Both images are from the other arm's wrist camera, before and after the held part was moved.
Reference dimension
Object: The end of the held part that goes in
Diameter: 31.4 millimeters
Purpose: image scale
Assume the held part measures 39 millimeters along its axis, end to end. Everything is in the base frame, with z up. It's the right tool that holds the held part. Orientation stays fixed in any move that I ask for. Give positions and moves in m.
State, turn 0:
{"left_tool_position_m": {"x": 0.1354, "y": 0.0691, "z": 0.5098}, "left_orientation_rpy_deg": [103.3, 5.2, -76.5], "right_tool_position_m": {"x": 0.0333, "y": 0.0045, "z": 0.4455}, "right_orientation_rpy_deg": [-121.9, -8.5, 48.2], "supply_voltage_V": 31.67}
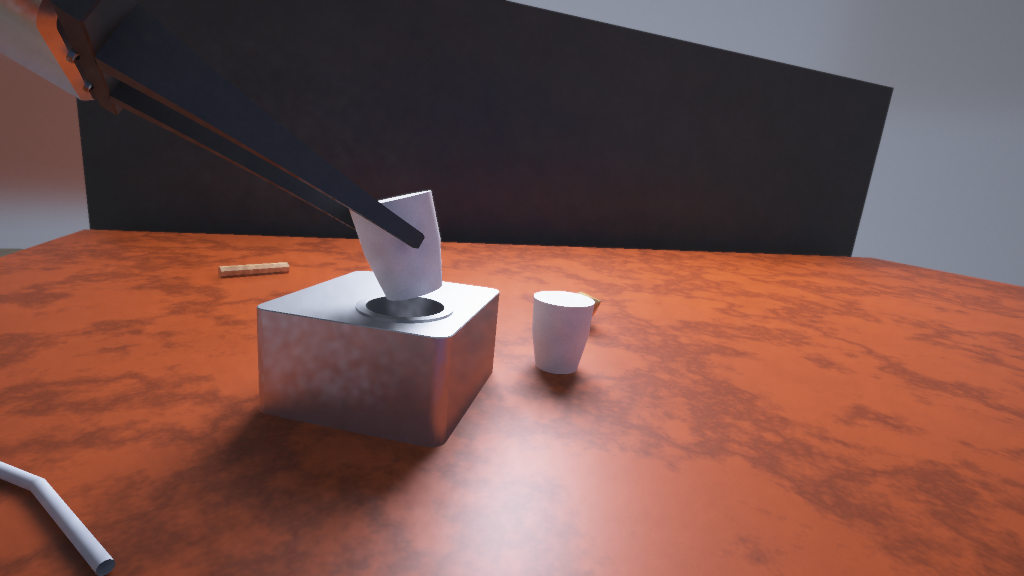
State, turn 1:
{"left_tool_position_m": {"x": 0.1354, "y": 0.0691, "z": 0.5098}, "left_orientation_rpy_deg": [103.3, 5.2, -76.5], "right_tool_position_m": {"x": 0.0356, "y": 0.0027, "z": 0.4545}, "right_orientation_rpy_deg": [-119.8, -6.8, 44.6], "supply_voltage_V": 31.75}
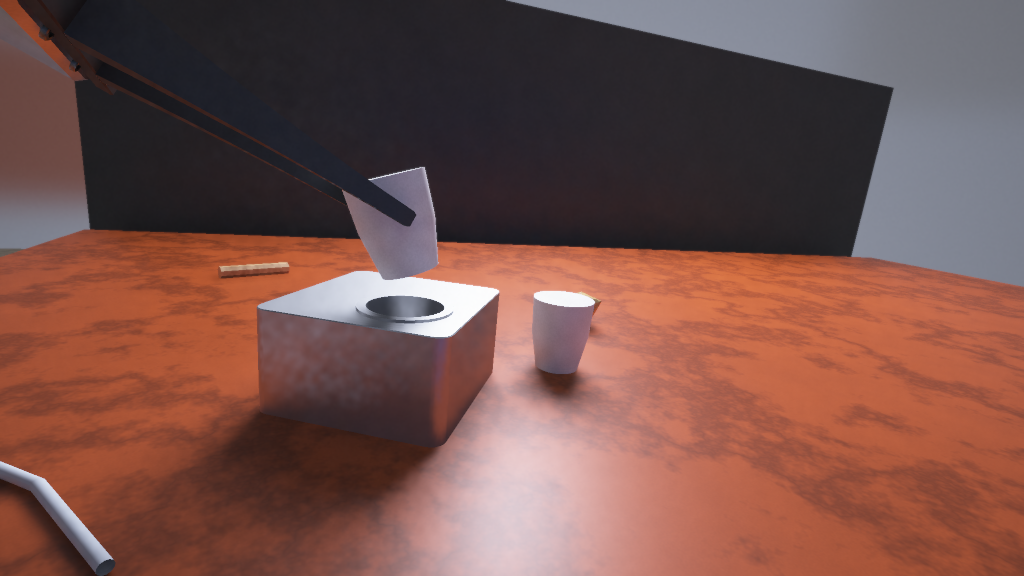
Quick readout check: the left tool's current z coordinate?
0.5098 m
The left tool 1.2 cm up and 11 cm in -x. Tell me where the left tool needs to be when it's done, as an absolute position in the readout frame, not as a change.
{"x": 0.0254, "y": 0.0691, "z": 0.5218}
